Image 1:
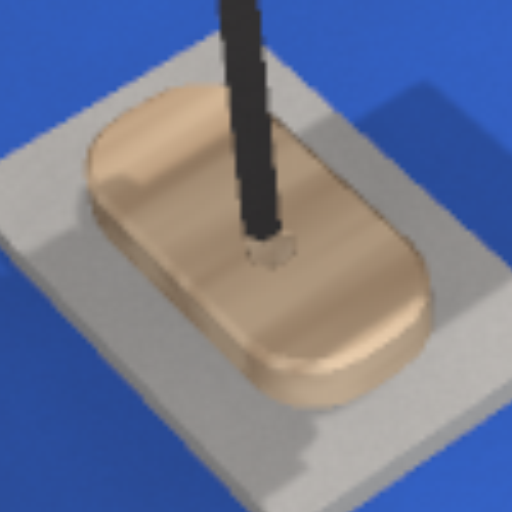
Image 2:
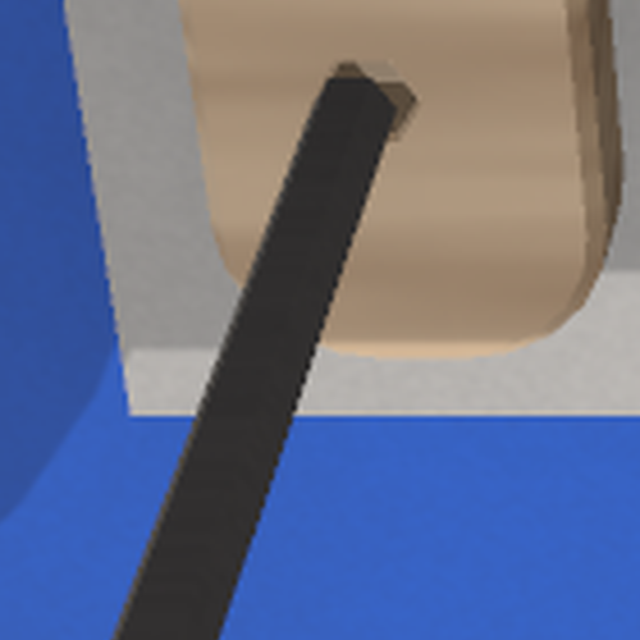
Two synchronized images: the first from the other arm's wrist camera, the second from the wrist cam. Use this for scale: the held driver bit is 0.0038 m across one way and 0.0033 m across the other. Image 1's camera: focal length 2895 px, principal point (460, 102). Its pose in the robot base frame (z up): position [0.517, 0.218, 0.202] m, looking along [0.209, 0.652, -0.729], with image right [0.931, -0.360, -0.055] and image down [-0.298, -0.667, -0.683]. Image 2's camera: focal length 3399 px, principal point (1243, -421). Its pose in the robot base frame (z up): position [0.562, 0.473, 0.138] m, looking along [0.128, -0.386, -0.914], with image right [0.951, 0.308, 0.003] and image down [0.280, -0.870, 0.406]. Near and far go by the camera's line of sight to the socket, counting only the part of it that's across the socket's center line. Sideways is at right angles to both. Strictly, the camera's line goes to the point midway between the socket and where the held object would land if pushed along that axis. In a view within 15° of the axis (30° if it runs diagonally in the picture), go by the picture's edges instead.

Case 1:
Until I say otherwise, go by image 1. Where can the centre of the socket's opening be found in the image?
(270, 247)
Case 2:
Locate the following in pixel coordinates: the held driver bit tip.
(261, 227)
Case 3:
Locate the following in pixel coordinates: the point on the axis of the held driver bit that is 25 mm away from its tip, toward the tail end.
(240, 24)
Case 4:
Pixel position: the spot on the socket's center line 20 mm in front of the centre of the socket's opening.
(245, 91)
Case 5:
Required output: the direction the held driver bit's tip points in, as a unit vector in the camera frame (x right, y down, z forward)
[0.02, 0.69, 0.72]
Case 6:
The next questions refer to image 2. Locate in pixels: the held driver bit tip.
(354, 107)
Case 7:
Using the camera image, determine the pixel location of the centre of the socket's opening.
(367, 101)
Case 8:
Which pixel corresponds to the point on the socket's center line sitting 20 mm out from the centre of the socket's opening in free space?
(249, 378)
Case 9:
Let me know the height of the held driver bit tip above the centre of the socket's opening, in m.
0.0019 m
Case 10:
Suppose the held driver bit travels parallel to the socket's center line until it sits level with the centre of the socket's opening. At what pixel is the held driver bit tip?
(364, 84)
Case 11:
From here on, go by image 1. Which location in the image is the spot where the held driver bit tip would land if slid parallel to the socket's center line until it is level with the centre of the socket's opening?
(263, 241)
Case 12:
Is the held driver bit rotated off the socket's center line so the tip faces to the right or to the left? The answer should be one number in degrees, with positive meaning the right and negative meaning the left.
-2
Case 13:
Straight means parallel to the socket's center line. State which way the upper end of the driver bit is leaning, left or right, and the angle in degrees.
Right, 2 degrees
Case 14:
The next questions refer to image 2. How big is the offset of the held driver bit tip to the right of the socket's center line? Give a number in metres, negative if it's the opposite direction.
-0.0004
